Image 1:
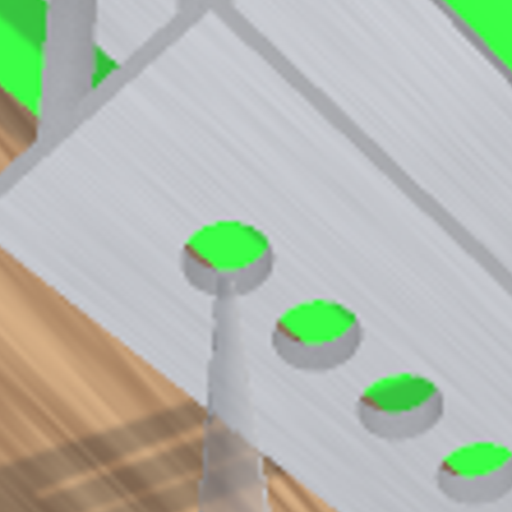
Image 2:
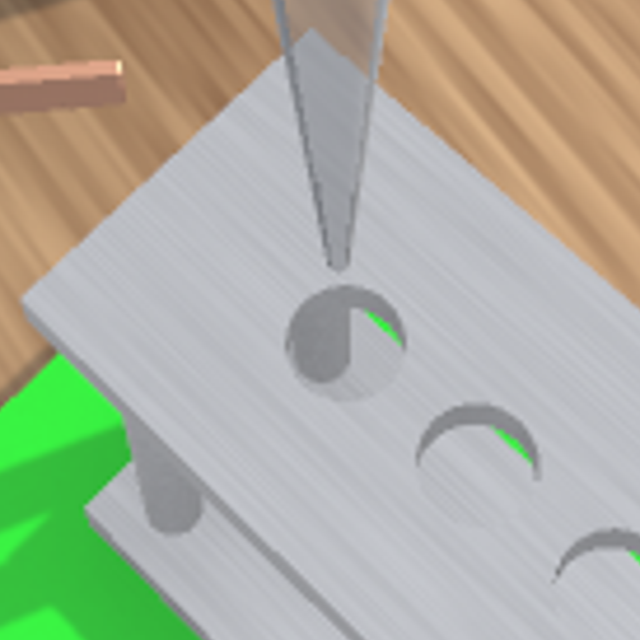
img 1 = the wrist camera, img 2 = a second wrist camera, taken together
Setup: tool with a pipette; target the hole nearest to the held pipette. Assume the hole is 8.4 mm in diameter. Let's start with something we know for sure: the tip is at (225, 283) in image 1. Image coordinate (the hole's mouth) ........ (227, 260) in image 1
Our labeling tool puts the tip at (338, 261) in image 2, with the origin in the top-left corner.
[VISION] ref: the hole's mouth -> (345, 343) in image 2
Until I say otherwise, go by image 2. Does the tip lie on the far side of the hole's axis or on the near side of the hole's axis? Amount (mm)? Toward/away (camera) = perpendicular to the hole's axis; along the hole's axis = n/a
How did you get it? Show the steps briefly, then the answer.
Image 2: tip at (338, 261), hole at (345, 343)
Image 1: tip at (225, 283), hole at (227, 260)
Let g be the gap along the axis, d the offset away from image 2's camera, and s the offset to the right in image 2
s ≈ -0.4 mm
In image 2 it looks 5.4 mm out along the axis: 0.36 g + 0.93 d = 5.4
In image 1 it looks 2.0 mm out along the axis: 0.59 g - 0.8 d + 0.05 s = 2.0
Solving: g = 7.4 mm, d = 2.9 mm
Final answer: Far side, 2.9 mm
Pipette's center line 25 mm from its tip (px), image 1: (233, 479)
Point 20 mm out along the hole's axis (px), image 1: (232, 404)
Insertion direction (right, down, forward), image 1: [0.00, -0.73, 0.68]
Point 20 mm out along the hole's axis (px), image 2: (343, 226)
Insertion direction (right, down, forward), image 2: [0.01, 0.59, 0.81]
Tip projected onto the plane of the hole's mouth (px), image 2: (339, 302)
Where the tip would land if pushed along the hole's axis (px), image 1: (223, 233)
